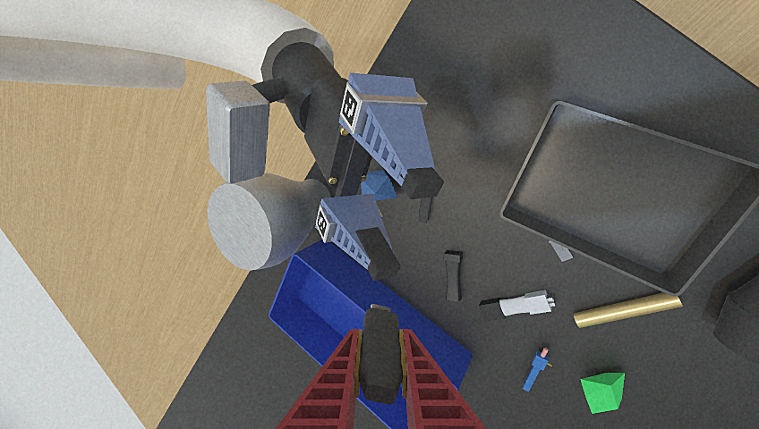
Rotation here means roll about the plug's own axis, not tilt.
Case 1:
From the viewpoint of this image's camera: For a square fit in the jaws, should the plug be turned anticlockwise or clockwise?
anticlockwise
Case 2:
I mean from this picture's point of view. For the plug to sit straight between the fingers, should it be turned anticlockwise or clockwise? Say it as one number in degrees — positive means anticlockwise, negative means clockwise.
15
